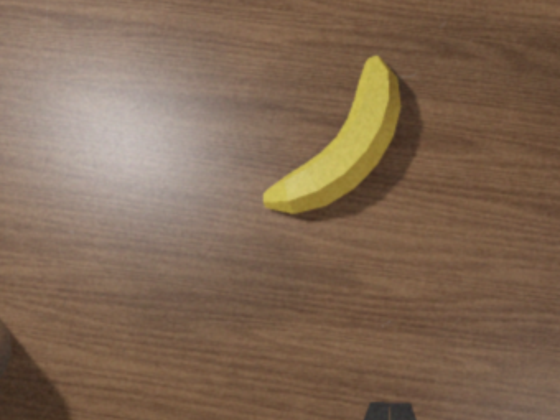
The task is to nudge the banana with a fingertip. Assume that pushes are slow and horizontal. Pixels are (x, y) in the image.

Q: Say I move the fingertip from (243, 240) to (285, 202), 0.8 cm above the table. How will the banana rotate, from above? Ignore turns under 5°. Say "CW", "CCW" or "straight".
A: straight
